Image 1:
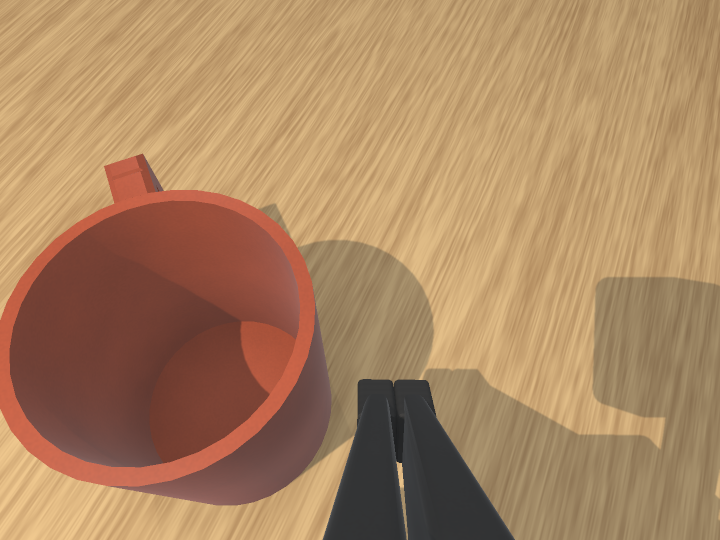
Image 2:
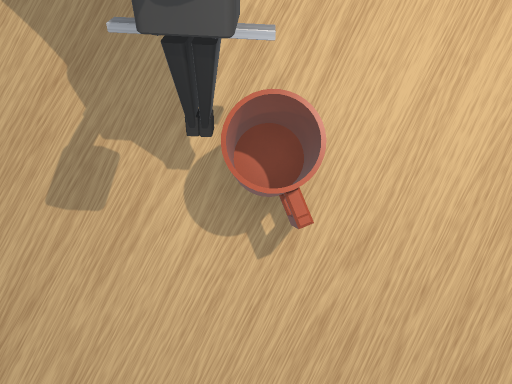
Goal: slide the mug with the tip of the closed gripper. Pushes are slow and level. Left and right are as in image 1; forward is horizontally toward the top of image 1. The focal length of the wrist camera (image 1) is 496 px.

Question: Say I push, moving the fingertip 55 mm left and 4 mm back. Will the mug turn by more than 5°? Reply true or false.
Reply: true

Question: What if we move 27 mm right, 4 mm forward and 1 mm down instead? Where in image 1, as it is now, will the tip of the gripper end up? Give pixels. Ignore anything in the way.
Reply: [485, 389]

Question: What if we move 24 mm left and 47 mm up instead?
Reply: [289, 347]

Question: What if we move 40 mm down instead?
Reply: [384, 428]
